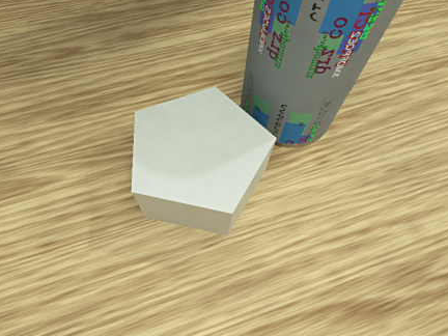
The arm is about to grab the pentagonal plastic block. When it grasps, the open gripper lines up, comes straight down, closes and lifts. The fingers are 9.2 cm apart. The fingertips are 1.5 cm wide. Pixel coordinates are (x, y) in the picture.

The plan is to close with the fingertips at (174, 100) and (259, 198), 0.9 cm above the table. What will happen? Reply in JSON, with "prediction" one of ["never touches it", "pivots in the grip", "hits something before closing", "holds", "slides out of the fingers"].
{"prediction": "holds"}
